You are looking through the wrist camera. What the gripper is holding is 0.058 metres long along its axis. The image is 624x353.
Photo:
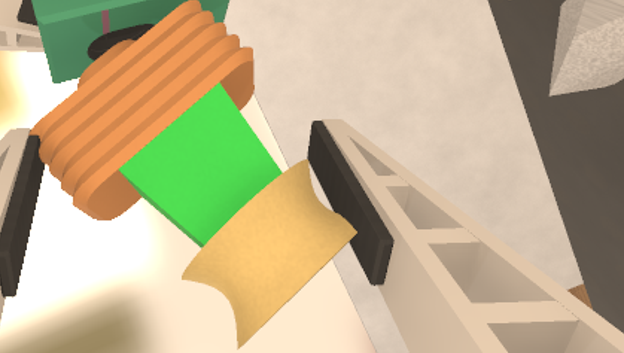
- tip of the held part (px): (108, 67)
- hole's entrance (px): (125, 43)
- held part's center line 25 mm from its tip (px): (181, 148)
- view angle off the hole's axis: 59°
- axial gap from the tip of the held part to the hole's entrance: 5.0 mm
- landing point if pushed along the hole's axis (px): (102, 49)
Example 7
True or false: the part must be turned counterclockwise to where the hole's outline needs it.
False
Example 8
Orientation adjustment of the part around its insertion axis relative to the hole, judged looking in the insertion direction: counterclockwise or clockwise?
clockwise
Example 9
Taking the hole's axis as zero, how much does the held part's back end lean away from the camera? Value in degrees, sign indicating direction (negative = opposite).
-2
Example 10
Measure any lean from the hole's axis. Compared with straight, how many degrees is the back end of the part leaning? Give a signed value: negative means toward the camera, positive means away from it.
-2°
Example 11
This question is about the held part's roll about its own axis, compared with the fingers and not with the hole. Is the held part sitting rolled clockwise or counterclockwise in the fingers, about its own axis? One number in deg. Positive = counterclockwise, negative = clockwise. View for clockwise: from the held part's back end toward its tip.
14
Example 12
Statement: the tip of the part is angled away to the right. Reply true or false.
false
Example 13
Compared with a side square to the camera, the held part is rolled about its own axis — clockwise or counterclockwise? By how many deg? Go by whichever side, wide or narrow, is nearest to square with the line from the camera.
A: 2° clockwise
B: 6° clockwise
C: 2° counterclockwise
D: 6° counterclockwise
B
